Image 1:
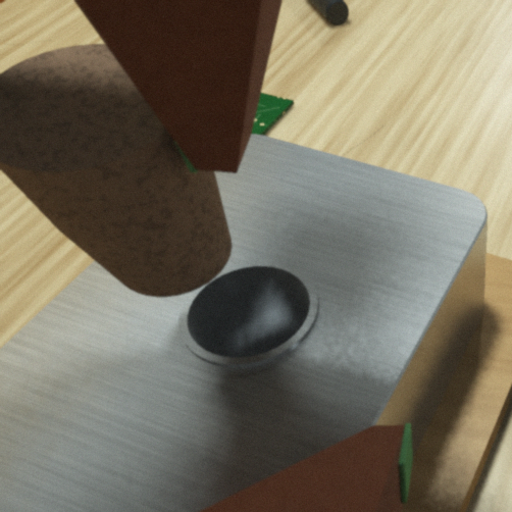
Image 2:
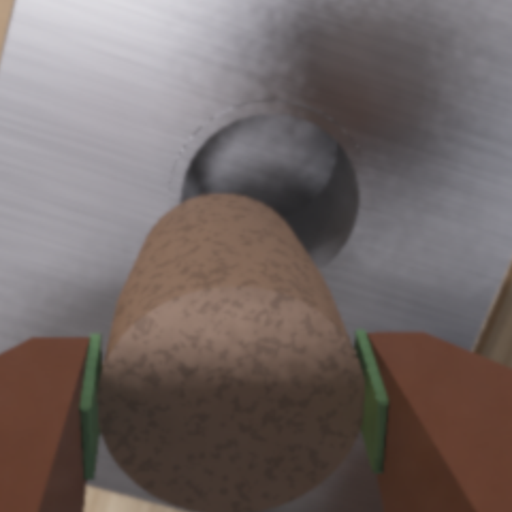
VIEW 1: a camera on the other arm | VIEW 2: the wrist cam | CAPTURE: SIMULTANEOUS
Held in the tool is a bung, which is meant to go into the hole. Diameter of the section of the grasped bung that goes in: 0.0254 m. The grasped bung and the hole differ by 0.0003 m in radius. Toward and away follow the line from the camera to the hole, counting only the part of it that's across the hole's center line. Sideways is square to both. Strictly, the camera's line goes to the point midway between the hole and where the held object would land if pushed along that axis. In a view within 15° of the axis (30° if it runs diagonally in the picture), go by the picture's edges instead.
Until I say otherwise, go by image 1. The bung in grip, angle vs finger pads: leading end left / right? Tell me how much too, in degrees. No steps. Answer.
0°
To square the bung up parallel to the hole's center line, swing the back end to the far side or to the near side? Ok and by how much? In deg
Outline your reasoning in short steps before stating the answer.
If it were straight, the bung would be seen about 51° from end-on
It's seen about 45° from end-on
Its back end leans 51 - 45 = 6° to the near side, so its leading end points to the far side
Answer: 6° to the far side
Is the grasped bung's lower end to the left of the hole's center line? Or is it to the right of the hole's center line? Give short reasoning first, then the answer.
Leading end at (173, 251), hole at (249, 309)
Gap along the axis ≈ 19.8 mm
Pushed straight in, it lands at (212, 318)
Its miss has a component of 36.9 px left
Scale that way ≈ 4.89 px/mm
Offset = 36.9 / 4.89 = 7.5 mm
Answer: left
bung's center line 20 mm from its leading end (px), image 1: (120, 167)
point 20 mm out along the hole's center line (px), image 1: (216, 241)
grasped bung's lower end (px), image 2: (220, 269)
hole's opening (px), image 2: (270, 201)
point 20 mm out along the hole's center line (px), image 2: (276, 247)
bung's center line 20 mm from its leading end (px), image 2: (226, 348)
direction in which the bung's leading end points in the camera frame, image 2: [-0.05, -0.41, 0.91]
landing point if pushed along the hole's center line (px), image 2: (220, 221)
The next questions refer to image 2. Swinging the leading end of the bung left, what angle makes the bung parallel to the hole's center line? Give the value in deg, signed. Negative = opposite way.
-2
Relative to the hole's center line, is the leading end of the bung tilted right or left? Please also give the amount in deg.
2° left
